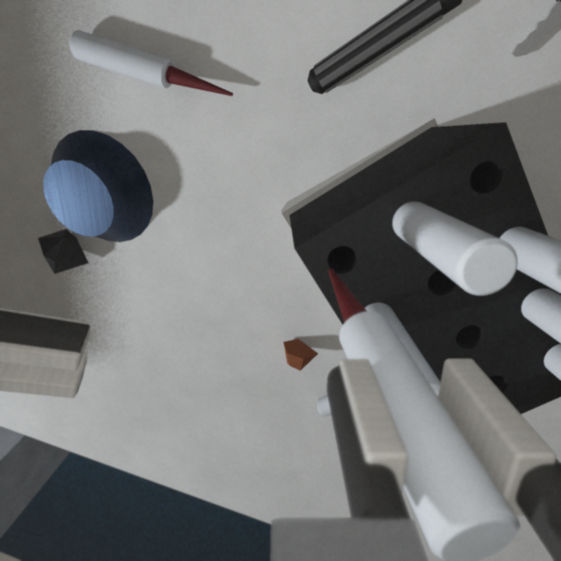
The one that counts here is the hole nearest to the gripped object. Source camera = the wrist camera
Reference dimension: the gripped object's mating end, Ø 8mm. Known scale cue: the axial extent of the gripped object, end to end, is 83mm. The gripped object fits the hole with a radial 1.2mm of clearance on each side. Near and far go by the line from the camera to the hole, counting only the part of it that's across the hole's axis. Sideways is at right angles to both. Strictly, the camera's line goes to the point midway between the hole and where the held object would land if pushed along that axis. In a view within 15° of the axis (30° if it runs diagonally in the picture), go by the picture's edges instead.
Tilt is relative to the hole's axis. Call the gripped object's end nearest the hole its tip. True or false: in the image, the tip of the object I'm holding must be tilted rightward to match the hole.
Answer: True
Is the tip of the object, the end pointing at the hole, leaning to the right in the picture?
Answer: No
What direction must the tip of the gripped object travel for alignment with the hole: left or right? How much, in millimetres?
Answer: 5.0 mm right
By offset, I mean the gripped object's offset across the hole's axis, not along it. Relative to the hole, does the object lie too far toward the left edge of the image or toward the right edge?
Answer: It lies too far toward the left edge.
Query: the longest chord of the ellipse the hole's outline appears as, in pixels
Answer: 30
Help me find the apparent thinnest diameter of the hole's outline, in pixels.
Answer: 27
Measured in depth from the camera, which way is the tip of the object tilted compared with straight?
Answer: Toward the camera
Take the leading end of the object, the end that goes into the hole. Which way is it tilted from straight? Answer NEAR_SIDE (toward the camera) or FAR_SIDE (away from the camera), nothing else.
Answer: NEAR_SIDE
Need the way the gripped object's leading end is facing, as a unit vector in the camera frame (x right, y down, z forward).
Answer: [-0.13, -0.49, 0.86]
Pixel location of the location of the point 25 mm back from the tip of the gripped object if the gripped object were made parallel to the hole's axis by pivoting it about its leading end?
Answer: (342, 301)
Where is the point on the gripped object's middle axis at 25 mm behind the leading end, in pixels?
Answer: (353, 312)
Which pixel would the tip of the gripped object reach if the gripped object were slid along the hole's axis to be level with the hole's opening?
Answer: (327, 262)
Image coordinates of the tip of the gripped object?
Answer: (330, 270)
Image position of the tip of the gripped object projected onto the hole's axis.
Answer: (346, 267)
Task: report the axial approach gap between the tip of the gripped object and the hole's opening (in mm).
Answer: 8.1
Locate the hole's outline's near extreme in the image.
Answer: (336, 247)
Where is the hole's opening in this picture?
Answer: (342, 260)
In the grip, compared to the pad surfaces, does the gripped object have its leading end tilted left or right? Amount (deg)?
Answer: 7.6 degrees left
